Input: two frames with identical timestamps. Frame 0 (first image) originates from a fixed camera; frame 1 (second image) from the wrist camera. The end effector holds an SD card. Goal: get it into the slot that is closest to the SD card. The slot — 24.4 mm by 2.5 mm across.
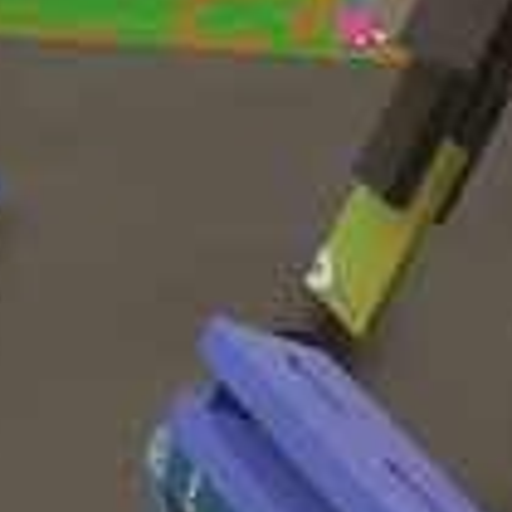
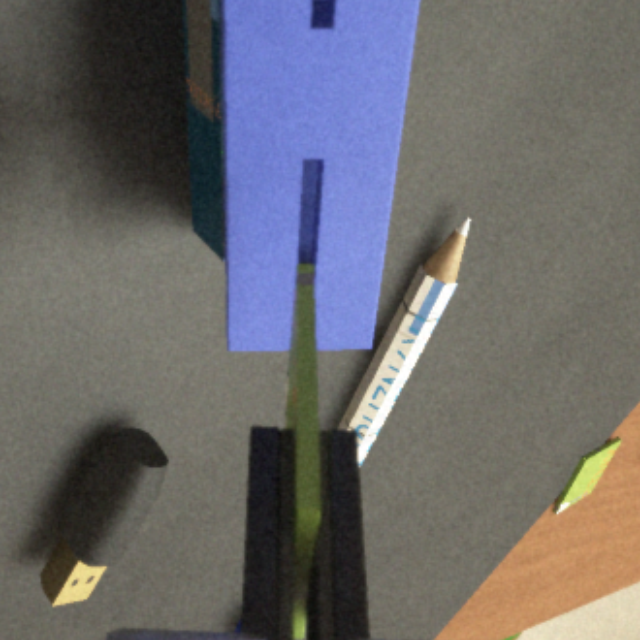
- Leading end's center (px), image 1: [337, 312]
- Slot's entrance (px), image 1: [318, 386]
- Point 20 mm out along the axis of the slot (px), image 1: [372, 265]
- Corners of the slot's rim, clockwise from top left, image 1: [283, 354], [297, 359], [354, 419], [339, 414]
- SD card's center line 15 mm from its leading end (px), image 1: [383, 224]
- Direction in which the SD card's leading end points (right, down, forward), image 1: [-0.47, 0.87, 0.18]
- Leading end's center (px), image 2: [299, 334]
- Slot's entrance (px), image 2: [308, 236]
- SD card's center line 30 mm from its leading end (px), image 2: [300, 561]
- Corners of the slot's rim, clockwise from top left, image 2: [302, 159], [324, 158], [313, 303], [295, 303]
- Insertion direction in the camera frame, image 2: [-0.03, -0.66, 0.75]
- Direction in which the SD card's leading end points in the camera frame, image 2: [0.03, -0.64, 0.77]
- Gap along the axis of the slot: 10.0 mm
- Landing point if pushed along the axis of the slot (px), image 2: [294, 276]
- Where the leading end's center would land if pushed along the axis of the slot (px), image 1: [310, 371]
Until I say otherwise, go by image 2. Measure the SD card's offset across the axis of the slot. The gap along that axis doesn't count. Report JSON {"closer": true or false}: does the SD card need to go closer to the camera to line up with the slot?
{"closer": true}
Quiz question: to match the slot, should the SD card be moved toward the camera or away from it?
Toward it
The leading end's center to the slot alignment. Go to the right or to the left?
Right
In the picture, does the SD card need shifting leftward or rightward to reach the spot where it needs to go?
It needs shifting rightward.
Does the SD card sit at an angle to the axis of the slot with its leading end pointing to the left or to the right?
Right
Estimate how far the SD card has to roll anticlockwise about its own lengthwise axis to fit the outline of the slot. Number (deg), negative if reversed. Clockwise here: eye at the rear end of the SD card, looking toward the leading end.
+1
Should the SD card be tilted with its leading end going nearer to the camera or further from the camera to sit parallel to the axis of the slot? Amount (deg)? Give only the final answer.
Nearer, 1°
